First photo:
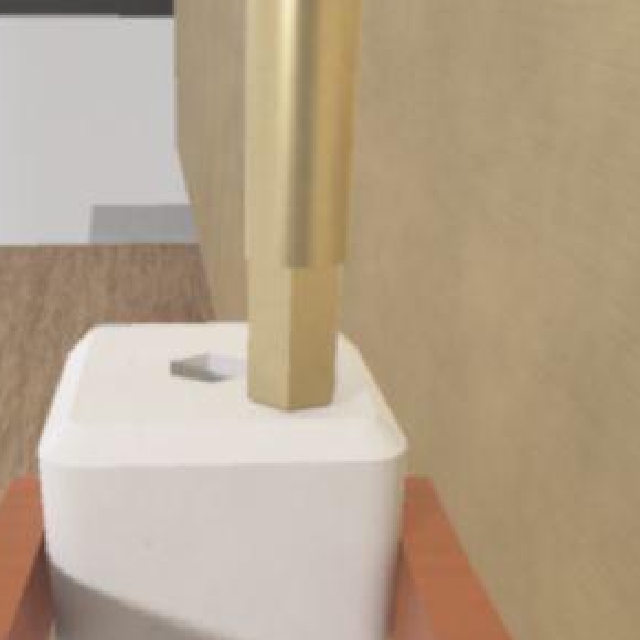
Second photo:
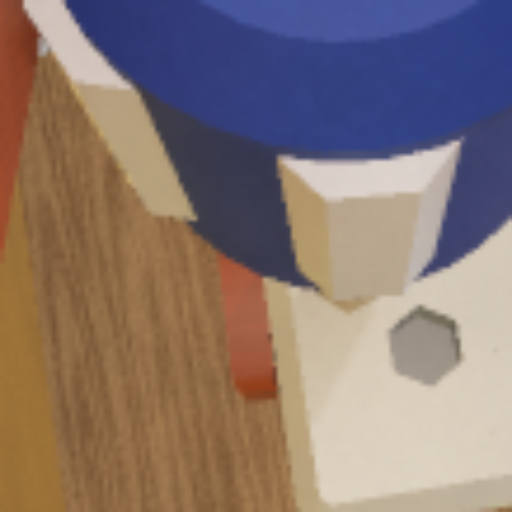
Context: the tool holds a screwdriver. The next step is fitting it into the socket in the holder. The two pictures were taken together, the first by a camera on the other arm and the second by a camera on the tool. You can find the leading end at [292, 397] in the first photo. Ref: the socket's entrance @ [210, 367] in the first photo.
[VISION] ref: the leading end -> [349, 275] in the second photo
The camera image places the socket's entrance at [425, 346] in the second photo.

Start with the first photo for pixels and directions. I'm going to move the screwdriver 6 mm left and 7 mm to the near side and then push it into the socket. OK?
No. That move goes the wrong way. Roll the screwdriver 12° counterclockwise, as seen from its back end. Shift the screwdriver 6 mm left and 7 mm to the far side. Then slide it straight in.
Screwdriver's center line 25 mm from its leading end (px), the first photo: [304, 6]
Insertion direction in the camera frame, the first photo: [0.00, 0.91, 0.42]
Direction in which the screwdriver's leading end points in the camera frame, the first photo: [0.00, 0.91, 0.42]
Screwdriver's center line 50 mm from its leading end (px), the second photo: [347, 174]
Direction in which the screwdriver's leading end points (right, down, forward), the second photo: [0.01, 0.37, 0.93]
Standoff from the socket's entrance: 0 mm
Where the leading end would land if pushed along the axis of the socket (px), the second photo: [349, 275]
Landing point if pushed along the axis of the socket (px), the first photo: [292, 399]
